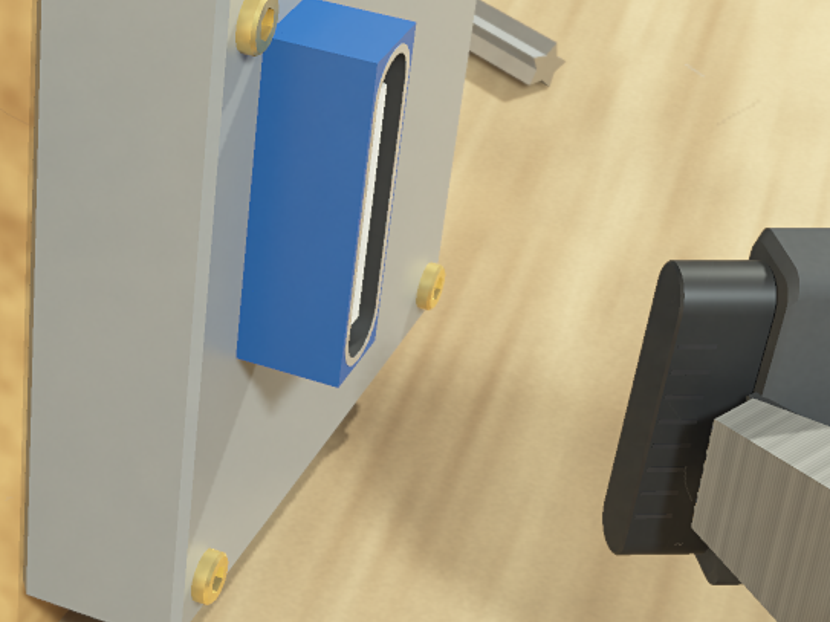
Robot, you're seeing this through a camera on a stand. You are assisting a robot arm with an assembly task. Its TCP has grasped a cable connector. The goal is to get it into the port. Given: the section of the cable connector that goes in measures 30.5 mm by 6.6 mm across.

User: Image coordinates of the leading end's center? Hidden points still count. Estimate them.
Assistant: (639, 412)
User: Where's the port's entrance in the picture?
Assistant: (376, 210)
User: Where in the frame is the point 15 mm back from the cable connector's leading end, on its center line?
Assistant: (800, 411)
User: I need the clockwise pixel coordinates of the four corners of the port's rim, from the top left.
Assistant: (409, 42), (371, 334), (344, 368), (381, 73)
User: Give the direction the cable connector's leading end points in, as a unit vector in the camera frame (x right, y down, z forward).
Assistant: [-1.00, 0.01, -0.10]
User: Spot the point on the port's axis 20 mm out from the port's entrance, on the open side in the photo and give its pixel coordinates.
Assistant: (586, 266)
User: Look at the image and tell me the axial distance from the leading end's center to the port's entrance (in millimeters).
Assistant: 27.9 mm
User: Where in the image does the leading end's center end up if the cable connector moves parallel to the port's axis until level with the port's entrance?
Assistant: (349, 330)
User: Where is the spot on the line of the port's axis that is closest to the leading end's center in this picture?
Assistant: (673, 289)
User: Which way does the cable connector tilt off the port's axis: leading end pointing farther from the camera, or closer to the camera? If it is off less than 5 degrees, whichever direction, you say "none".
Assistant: Closer
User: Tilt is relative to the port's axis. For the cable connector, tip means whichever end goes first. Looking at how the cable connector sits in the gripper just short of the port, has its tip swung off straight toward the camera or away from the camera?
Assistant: Its tip has swung 29° toward the camera.
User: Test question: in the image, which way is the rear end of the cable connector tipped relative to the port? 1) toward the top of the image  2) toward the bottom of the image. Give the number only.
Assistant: 1
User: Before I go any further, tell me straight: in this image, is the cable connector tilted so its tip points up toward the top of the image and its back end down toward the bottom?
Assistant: No
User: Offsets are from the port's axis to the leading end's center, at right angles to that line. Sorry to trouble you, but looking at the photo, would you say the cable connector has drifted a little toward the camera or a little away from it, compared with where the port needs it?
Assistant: away
